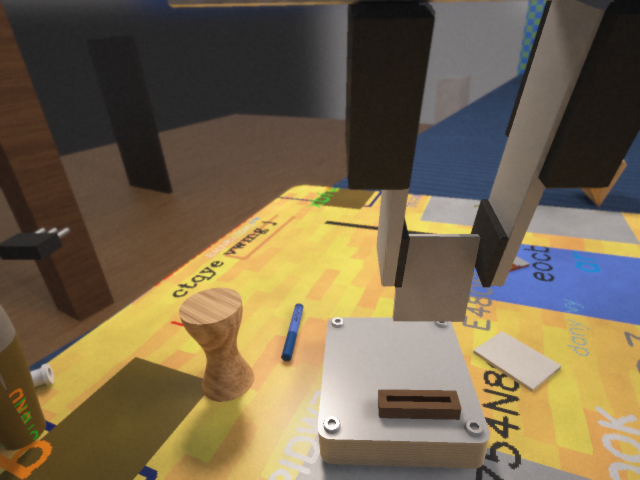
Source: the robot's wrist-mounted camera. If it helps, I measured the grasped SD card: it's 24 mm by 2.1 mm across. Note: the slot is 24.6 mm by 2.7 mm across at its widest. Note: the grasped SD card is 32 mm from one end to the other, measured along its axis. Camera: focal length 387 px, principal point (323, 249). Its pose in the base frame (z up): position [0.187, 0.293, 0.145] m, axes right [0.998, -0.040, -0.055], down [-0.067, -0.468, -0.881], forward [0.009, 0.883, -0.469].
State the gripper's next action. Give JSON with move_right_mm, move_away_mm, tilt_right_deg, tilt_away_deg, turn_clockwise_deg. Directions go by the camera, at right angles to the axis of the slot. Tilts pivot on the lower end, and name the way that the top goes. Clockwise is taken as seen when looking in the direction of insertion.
{"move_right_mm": -0.9, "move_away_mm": -0.2, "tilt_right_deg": -2, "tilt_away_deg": -2, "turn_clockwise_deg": 3}

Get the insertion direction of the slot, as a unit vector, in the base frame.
[0.00, 0.00, -1.00]

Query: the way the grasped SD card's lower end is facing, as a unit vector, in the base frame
[-0.05, -0.02, -1.00]

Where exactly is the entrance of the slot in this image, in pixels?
(418, 398)

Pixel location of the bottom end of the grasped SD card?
(427, 320)

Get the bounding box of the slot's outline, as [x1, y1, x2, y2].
[386, 395, 451, 402]

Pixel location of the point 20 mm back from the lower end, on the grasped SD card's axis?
(435, 269)

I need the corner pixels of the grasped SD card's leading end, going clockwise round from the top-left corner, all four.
(392, 317), (462, 318), (464, 322), (393, 321)

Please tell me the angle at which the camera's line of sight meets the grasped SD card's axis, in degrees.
54

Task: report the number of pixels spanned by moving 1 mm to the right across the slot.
2.7

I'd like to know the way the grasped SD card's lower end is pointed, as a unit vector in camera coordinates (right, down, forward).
[0.01, 0.89, 0.45]

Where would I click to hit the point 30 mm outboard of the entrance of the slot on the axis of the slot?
(423, 339)

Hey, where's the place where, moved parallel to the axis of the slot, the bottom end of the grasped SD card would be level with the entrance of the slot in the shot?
(420, 398)

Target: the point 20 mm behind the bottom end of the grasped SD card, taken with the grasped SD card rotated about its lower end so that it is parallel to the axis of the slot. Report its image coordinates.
(432, 270)

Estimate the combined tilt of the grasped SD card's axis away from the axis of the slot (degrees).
3
